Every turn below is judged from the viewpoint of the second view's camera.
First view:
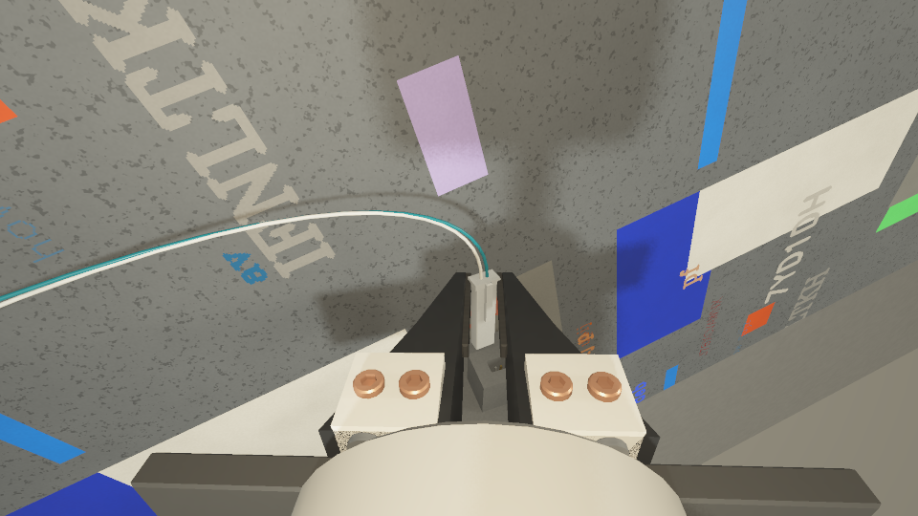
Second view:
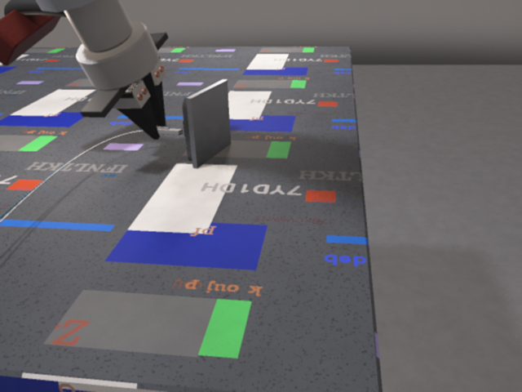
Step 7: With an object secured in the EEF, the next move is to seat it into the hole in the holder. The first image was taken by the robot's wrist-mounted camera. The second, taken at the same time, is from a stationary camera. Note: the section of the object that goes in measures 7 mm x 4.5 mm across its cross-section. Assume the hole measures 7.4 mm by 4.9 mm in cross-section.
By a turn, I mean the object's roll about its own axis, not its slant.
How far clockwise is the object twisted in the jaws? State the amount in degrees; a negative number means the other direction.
29
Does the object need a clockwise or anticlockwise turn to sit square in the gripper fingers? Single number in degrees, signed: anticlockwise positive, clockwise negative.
29
